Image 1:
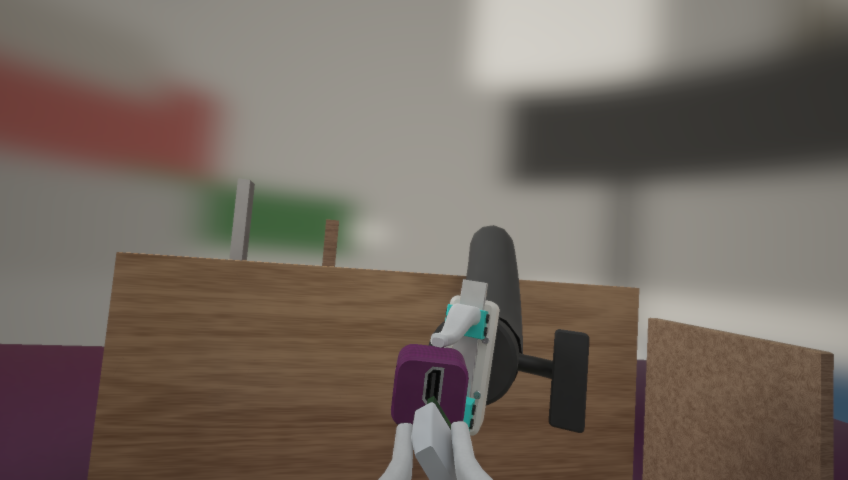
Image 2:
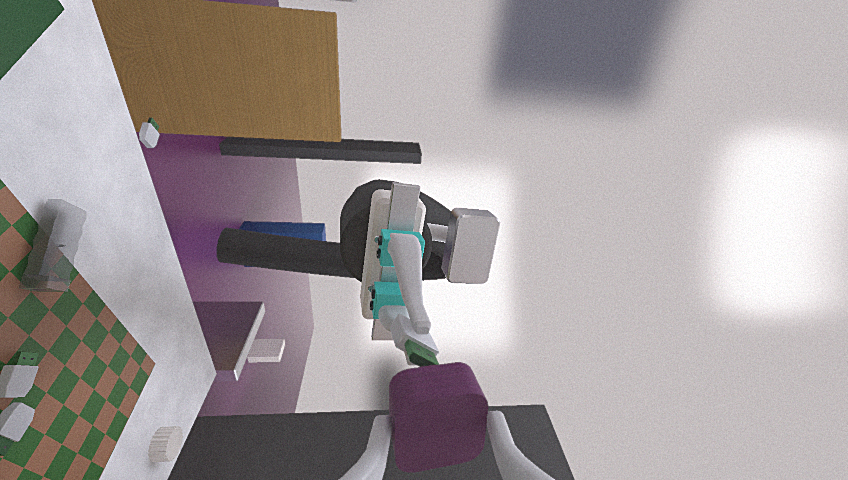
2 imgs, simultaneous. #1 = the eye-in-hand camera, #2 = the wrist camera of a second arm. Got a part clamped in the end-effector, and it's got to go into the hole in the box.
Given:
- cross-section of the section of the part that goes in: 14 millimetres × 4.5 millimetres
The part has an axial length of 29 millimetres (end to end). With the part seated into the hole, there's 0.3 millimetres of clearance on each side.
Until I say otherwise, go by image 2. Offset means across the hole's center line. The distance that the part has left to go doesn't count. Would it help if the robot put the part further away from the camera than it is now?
Yes
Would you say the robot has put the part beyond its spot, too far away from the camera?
No
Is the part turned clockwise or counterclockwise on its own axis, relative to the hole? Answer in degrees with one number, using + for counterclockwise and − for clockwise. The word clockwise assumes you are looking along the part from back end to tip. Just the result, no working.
37.6
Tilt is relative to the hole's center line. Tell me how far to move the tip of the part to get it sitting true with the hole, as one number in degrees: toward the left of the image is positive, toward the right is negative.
2.8°
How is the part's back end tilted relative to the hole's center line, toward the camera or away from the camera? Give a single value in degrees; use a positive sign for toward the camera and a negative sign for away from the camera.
-2.9
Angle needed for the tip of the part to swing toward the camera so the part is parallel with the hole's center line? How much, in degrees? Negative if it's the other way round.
-2.9
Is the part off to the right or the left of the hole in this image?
The left
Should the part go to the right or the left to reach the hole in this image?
The right
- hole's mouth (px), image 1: (432,387)
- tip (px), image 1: (438,414)
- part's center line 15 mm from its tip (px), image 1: (437,440)
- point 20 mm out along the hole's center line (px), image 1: (434,413)
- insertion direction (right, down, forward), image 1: [0.00, -0.05, 1.00]
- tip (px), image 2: (423,362)
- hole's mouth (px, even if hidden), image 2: (440,393)
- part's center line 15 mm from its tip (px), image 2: (414,341)
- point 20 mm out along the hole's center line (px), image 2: (428,357)
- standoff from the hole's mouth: 14.5 mm
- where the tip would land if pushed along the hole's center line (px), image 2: (431,390)
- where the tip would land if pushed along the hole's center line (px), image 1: (437,395)
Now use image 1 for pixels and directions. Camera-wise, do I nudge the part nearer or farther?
nearer
